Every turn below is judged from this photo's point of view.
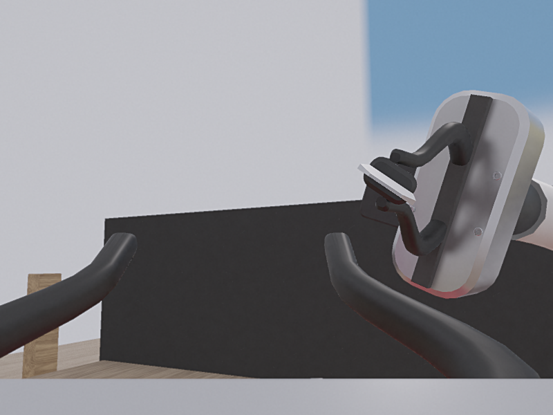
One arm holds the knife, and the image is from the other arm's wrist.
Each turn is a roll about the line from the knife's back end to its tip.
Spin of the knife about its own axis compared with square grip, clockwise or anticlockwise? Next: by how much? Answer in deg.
Clockwise, 18°

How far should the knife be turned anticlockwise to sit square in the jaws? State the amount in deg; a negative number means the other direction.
18

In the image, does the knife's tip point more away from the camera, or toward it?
Toward
